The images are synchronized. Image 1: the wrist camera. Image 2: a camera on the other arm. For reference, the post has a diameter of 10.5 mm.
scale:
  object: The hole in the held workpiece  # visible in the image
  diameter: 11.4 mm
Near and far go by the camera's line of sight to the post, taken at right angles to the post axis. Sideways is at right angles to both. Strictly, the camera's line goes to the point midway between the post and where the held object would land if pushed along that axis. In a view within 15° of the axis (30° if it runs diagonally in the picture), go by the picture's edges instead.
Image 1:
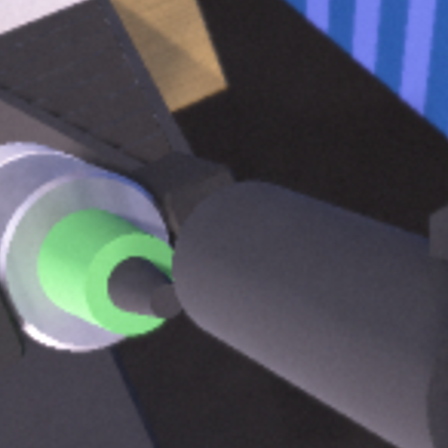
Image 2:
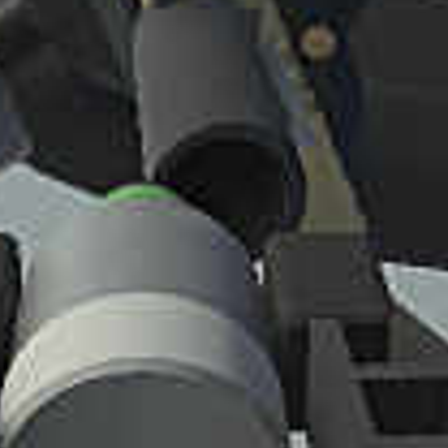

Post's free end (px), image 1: (167, 301)
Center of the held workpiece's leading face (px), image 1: (247, 260)
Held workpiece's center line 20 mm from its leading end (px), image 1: (341, 304)
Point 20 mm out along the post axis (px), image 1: (259, 348)
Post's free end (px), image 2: (142, 198)
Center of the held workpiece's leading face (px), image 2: (228, 197)
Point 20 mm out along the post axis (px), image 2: (142, 121)
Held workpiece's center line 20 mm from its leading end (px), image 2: (211, 121)
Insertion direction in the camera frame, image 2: [0.00, 0.18, -0.98]
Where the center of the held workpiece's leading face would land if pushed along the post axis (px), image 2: (229, 205)
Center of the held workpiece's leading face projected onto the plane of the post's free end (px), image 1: (239, 256)

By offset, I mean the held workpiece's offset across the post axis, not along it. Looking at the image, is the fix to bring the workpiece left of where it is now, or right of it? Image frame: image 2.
The fix is to bring it left.

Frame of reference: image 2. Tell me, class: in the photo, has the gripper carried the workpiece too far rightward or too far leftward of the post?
It has carried it too far rightward.

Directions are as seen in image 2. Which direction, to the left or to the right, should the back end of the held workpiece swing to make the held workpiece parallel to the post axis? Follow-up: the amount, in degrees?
2 degrees right

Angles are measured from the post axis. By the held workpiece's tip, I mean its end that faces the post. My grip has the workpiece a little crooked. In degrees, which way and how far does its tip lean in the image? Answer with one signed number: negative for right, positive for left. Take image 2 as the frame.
-2°

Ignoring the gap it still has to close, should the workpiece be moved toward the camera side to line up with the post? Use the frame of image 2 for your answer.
Yes

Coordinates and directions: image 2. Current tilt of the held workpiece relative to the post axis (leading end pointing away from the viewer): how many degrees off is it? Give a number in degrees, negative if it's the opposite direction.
0

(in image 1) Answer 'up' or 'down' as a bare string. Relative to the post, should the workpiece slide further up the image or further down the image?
down

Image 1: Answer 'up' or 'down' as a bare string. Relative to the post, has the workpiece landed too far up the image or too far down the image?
up
